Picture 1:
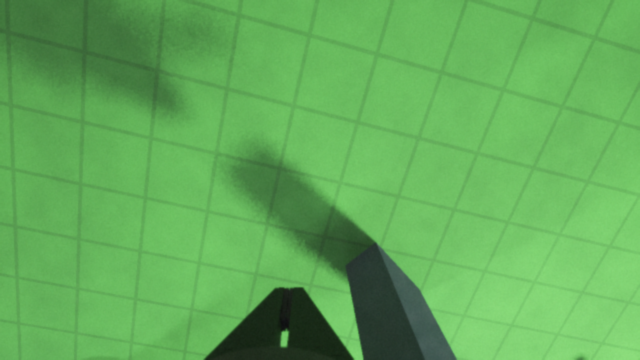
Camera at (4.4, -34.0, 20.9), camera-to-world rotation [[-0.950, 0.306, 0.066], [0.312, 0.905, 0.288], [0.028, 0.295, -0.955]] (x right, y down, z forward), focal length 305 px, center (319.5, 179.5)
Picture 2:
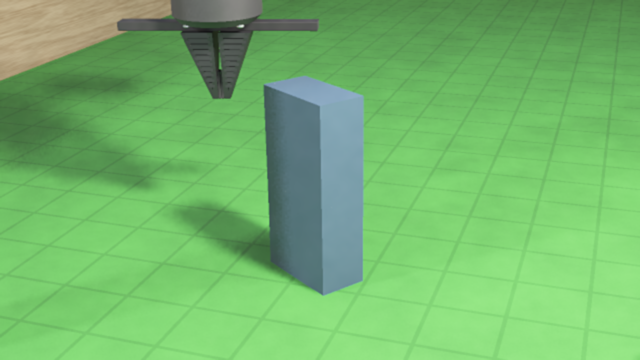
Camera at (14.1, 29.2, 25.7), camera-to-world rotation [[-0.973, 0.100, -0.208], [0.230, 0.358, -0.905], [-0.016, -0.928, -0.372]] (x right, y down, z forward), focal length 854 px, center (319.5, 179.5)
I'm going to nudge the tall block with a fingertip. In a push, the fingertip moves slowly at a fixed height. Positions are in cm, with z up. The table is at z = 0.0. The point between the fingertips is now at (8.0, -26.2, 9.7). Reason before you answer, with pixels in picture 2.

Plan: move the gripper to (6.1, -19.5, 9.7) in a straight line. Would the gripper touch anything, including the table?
Path of the gripper's tip: (222, 97) to (267, 125)
Height above the table: 9.7 cm to 9.7 cm
After 4.7 cm, a finger hits the tall block at (271, 83).
Answer: Yes.
